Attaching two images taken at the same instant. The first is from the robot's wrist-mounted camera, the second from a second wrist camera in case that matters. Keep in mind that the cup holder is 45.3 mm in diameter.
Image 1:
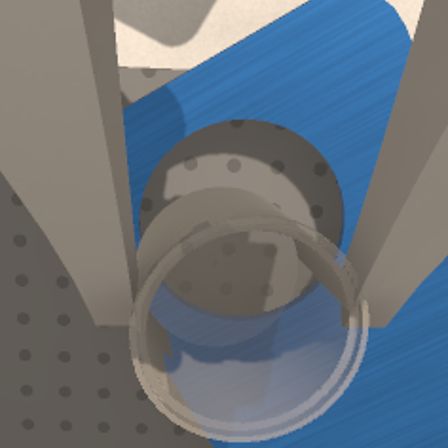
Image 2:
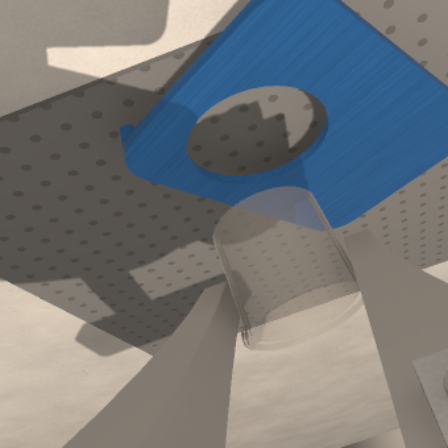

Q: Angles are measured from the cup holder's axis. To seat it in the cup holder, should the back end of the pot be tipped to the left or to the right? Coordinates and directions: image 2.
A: left

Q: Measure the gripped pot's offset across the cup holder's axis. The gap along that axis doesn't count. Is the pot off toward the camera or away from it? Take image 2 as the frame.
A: away

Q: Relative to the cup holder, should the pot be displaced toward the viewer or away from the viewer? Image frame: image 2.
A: Toward the viewer

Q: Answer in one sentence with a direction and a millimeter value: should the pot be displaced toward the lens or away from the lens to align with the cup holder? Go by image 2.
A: It should be displaced 2.5 mm toward the lens.

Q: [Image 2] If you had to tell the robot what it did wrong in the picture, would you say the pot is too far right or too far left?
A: I'd say it's too far left.

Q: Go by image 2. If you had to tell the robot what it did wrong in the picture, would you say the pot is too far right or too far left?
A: I'd say it's too far left.
